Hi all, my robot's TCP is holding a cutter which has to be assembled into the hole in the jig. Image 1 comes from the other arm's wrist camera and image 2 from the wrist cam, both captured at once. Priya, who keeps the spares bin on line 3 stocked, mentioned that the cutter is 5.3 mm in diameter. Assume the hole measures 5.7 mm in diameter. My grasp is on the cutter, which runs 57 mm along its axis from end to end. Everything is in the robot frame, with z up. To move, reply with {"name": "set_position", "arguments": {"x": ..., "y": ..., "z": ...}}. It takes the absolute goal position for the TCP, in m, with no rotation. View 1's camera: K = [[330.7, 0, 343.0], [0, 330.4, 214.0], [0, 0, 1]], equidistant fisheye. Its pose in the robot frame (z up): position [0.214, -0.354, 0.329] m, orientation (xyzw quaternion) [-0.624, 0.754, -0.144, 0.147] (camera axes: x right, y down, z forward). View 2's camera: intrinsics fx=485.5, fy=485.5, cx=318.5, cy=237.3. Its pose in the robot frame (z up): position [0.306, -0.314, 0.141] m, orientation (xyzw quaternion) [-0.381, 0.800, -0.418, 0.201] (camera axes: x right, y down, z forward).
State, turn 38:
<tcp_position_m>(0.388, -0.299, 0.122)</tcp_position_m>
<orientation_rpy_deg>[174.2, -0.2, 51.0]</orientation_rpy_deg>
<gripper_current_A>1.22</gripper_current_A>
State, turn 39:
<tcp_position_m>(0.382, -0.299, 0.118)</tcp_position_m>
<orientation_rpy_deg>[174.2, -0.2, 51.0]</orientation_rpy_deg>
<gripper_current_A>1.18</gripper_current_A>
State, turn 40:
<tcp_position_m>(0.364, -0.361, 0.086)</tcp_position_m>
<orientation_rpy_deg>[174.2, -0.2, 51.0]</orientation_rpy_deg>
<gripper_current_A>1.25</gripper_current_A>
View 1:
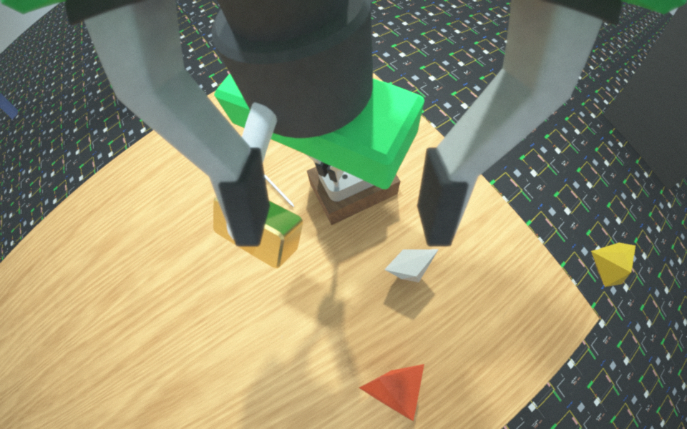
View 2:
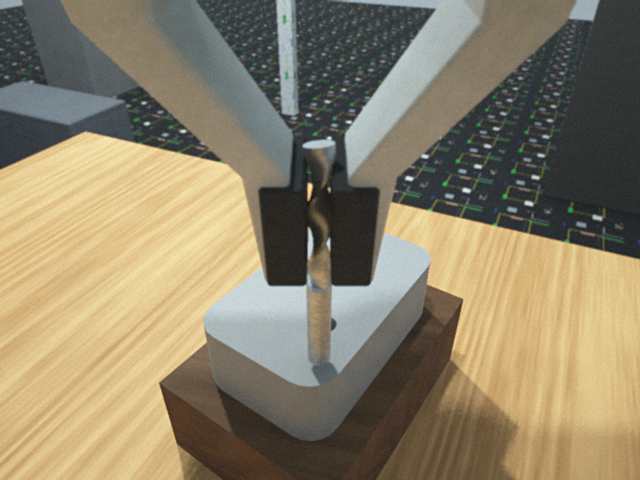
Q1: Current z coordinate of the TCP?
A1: 0.086 m
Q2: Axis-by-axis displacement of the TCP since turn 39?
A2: (-0.018, -0.062, -0.032)
